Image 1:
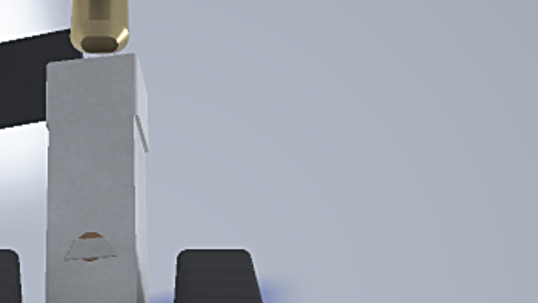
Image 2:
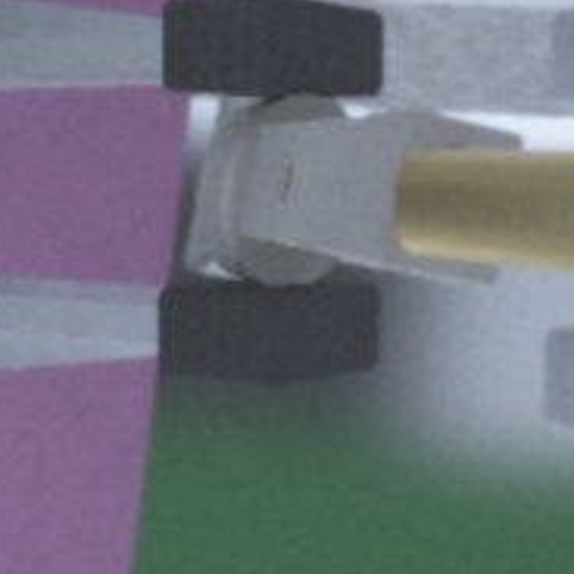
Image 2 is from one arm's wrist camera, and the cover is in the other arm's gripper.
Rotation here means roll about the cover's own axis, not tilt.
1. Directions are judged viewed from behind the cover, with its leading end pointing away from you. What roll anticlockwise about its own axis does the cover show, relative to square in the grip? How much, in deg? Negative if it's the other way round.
11
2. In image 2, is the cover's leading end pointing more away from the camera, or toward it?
toward
